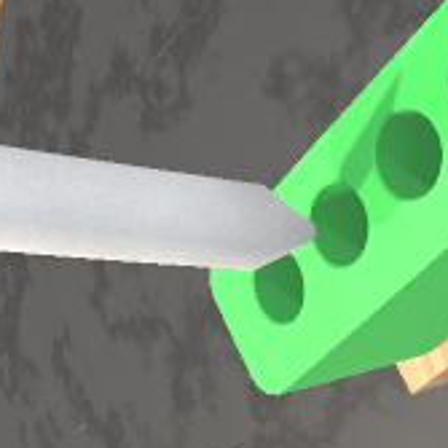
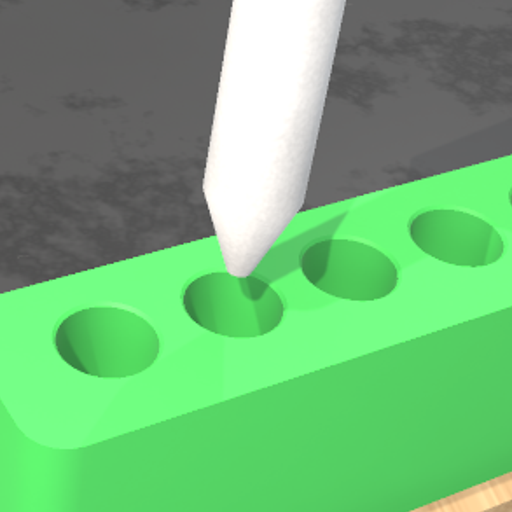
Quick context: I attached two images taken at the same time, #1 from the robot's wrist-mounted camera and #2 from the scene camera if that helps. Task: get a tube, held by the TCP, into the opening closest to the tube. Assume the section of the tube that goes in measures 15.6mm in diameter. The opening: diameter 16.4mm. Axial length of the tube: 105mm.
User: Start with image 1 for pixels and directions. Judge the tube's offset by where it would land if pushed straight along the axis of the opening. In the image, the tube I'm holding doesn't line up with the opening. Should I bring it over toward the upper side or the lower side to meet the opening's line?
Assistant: upper

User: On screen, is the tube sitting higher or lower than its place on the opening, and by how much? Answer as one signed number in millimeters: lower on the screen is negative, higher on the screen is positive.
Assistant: -0.8 mm

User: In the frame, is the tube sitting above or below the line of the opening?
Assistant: Below

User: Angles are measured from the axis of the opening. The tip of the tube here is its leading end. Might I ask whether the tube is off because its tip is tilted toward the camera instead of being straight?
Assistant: No

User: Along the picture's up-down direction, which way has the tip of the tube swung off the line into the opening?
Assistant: Downward

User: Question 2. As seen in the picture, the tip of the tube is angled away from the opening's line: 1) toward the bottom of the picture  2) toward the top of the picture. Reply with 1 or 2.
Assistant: 1

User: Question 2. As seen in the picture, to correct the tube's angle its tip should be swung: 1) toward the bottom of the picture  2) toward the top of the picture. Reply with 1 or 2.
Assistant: 2
